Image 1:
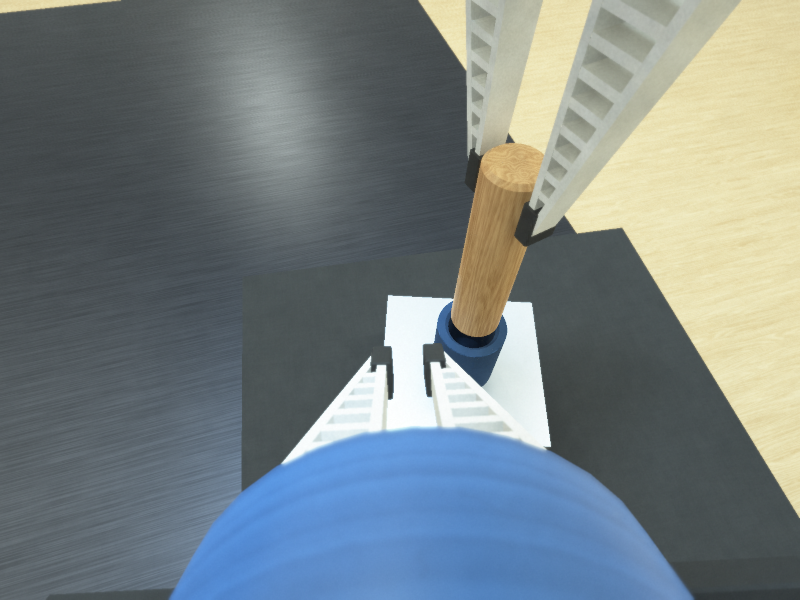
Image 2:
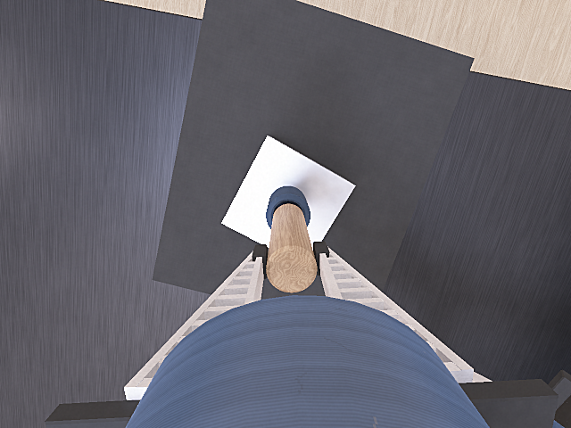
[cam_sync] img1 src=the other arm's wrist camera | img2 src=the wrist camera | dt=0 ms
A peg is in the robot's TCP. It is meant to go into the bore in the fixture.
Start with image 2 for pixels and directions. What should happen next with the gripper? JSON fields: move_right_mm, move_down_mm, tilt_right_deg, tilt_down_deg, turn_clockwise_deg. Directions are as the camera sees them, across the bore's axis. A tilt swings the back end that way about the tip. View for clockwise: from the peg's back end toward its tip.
{"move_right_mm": -0.1, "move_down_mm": 0.0, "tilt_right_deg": 0, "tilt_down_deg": 0, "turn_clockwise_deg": 0}
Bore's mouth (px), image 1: (472, 325)
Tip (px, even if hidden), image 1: (474, 317)
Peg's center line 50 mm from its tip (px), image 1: (490, 261)
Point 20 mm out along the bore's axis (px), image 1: (477, 306)
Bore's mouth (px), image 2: (288, 216)
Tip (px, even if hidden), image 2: (288, 218)
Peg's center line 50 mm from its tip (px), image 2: (289, 236)
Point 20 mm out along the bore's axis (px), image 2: (288, 222)
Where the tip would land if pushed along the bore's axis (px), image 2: (288, 216)
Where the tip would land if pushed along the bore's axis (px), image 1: (472, 325)
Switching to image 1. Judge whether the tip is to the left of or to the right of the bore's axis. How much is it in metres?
Right, 0.0001 m
